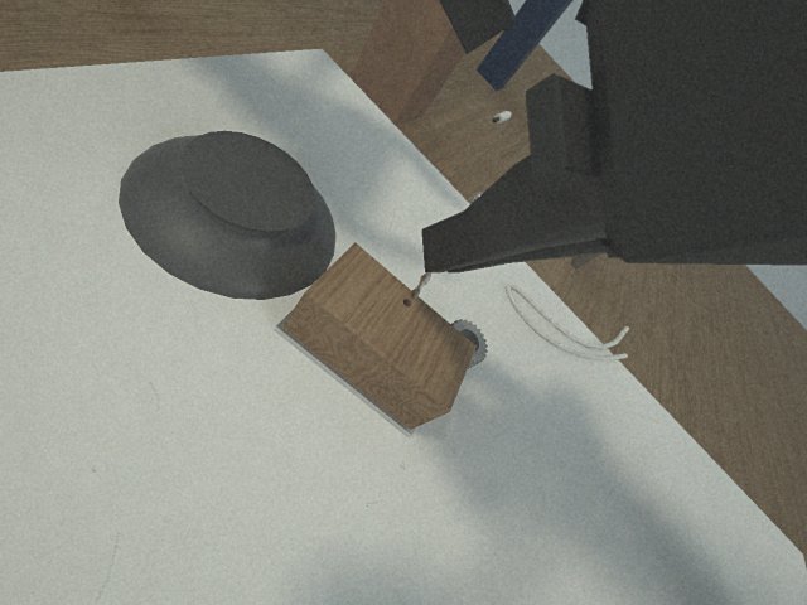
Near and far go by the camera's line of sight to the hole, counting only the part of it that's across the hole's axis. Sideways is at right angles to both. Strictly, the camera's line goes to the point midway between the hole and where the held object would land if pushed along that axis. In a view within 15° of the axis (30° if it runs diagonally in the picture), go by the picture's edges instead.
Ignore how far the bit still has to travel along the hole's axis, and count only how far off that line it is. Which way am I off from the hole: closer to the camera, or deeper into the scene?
Deeper into the scene.
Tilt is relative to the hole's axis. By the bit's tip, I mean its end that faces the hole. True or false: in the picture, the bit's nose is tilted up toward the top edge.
False
